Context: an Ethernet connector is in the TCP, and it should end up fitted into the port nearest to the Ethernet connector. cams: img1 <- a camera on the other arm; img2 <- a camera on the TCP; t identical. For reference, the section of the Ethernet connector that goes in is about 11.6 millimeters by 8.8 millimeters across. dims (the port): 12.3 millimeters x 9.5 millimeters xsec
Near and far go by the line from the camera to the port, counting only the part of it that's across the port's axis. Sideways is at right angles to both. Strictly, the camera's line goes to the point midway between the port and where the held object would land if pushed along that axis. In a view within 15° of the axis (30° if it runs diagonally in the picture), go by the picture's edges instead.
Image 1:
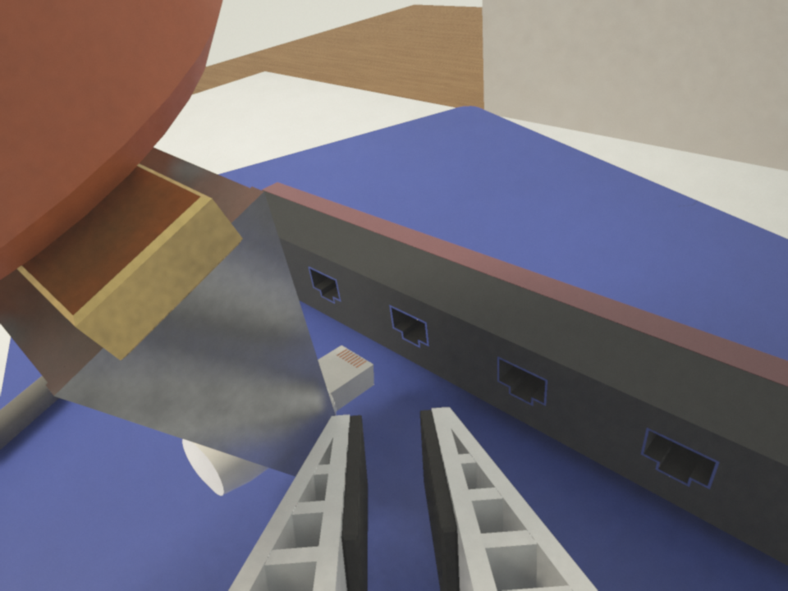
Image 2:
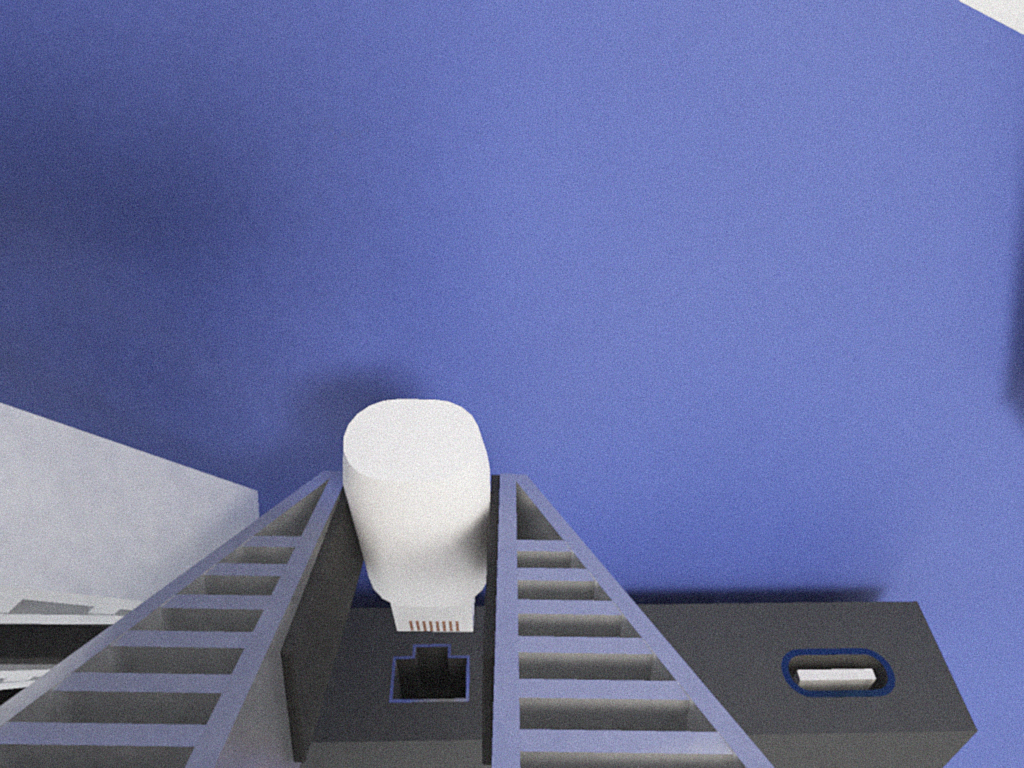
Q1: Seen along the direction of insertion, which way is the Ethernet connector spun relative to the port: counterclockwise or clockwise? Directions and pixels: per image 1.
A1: It's spun clockwise.

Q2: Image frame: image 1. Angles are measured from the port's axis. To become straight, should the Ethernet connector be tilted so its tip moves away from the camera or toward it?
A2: It should be tilted so its tip moves toward the camera.

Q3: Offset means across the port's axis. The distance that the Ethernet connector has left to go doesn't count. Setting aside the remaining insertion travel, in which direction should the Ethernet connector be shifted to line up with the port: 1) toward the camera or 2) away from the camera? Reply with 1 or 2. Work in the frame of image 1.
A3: 1

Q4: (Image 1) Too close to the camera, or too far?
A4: Too far.

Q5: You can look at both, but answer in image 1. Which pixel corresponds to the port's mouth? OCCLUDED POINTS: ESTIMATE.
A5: (409, 325)

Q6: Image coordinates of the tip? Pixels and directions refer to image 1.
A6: (358, 364)

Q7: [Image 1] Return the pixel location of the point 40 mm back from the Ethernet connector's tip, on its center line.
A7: (223, 452)

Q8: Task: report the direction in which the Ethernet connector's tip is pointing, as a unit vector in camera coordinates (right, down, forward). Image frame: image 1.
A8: [0.68, -0.39, 0.62]

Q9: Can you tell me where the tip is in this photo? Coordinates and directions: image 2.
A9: (436, 611)

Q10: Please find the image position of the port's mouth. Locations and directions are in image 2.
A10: (430, 678)

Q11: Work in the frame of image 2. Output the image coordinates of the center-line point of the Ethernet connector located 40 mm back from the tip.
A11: (415, 464)

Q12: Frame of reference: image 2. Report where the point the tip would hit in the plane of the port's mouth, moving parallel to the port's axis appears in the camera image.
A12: (441, 668)

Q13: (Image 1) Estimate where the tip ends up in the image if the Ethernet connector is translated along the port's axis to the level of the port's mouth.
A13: (404, 328)
